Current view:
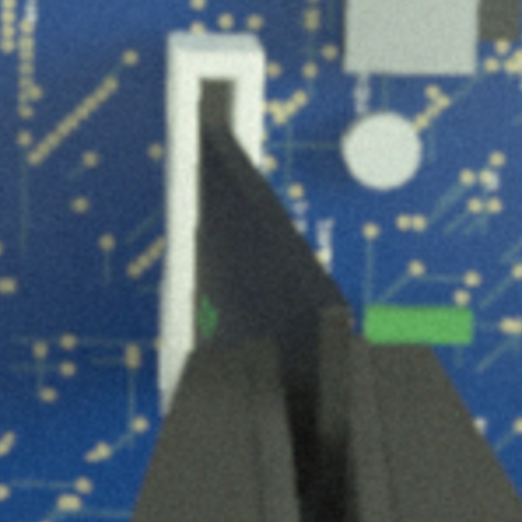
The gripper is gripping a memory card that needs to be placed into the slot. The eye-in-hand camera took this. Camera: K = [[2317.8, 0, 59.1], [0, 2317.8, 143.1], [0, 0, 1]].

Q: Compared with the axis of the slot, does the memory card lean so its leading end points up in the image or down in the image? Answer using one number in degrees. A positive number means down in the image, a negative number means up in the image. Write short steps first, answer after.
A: Leading end at (215, 273)
30 mm back along its center line: (323, 465)
If it were straight, that would be at (230, 371)
The difference has a component of 99.2 px down in the image
At about 15.25 px/mm, that's 99.2 / 15.25 = 6.5 mm
Its tail end leans asin(6.5 / 30) = 13° that way, so its leading end points up in the image
=> -13
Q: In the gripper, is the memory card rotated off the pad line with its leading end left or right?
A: Left
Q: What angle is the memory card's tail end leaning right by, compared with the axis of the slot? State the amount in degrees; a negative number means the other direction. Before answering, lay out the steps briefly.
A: Leading end at (215, 273)
30 mm back along its center line: (323, 465)
If it were straight, that would be at (230, 371)
The difference has a component of 95.9 px right
At about 15.76 px/mm, that's 95.9 / 15.76 = 6.1 mm
Its tail end leans asin(6.1 / 30) = 12° that way, so its leading end points left
=> +12
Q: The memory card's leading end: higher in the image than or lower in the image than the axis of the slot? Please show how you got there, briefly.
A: Leading end at (215, 273), slot at (212, 237)
Gap along the axis ≈ 4.2 mm
Pushed straight in, it lands at (213, 262)
Its miss has a component of 24.6 px down in the image
Scale that way ≈ 12.63 px/mm
Offset = 24.6 / 12.63 = 1.9 mm
=> Lower
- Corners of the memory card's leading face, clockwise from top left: (202, 127), (229, 124), (227, 412), (201, 414)
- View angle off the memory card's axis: 28°
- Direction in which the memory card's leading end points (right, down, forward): [-0.17, -0.36, 0.92]
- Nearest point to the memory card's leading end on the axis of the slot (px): (214, 248)
